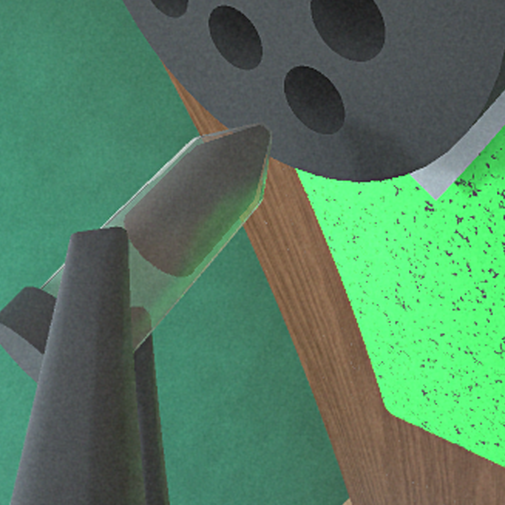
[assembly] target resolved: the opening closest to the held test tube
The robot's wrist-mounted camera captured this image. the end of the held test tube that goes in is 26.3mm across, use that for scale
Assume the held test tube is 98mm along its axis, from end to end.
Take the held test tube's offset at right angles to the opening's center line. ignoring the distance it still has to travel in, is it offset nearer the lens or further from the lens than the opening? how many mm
nearer the lens, 8.2 mm
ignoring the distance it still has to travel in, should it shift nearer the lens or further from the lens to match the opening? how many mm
further from the lens, 8.2 mm
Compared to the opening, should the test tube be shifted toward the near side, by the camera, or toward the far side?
Toward the far side, 8.2 mm.
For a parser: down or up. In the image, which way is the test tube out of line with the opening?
up
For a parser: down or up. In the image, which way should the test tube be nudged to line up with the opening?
down
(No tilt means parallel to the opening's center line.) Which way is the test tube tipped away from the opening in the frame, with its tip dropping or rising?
rising
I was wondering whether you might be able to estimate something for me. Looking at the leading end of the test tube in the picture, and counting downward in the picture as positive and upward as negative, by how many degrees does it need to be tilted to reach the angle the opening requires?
+8°
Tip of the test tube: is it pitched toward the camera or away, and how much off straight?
Away, 10°
